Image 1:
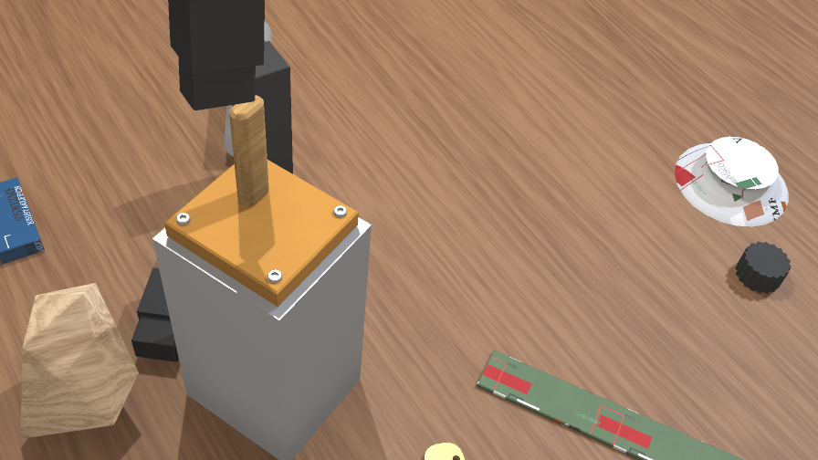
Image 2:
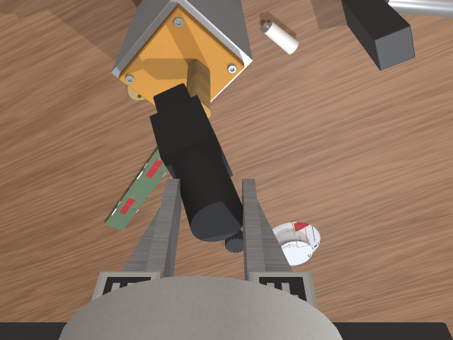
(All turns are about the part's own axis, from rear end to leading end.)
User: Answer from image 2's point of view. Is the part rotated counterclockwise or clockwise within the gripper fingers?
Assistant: Counterclockwise
